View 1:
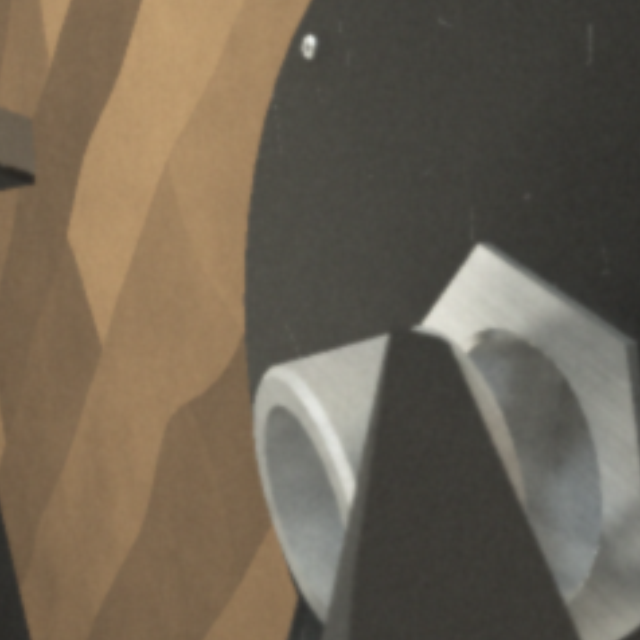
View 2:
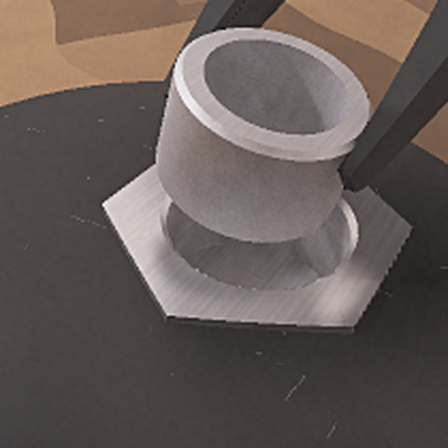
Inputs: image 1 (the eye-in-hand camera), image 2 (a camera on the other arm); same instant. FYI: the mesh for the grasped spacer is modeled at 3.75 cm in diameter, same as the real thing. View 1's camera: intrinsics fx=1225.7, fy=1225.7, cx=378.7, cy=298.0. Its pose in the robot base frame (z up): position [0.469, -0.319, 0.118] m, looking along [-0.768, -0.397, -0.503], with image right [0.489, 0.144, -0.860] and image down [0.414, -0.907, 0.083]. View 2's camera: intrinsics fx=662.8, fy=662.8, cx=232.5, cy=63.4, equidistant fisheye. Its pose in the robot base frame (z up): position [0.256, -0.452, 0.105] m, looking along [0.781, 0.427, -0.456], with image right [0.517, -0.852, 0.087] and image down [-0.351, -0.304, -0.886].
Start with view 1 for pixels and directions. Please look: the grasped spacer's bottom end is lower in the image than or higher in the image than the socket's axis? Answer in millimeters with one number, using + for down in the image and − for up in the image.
-3.2
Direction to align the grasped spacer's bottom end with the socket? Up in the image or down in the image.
down
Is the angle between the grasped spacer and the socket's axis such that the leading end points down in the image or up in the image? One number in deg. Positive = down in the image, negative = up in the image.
-7
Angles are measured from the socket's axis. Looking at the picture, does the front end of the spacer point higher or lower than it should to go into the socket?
higher
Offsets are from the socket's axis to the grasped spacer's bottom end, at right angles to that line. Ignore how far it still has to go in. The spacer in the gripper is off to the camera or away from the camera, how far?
To the camera, 3.0 mm.
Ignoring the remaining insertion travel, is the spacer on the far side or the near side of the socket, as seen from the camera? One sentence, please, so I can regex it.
It is on the near side.
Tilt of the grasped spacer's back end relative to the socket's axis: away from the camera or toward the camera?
away
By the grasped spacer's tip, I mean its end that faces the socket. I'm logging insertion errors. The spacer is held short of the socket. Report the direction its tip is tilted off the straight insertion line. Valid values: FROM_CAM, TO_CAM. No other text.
TO_CAM
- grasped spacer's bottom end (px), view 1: [453, 457]
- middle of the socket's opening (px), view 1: [506, 470]
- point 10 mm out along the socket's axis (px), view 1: [449, 481]
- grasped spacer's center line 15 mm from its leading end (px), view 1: [355, 489]
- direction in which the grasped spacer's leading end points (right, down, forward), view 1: [0.89, -0.24, 0.38]
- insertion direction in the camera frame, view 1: [0.86, -0.08, 0.50]
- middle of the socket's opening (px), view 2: [260, 218]
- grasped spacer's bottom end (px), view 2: [248, 169]
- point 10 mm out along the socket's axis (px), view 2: [265, 180]
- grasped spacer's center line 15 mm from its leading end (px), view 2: [267, 113]
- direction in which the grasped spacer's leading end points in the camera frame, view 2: [-0.23, 0.79, 0.56]
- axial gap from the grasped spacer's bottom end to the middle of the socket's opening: 10.5 mm
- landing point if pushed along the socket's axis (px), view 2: [243, 209]
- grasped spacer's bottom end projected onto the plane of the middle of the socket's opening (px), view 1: [514, 446]
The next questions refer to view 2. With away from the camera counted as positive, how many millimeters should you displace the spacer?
-2.3 mm
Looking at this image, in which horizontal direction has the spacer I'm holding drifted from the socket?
To the left.
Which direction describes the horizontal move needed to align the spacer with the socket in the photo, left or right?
Right
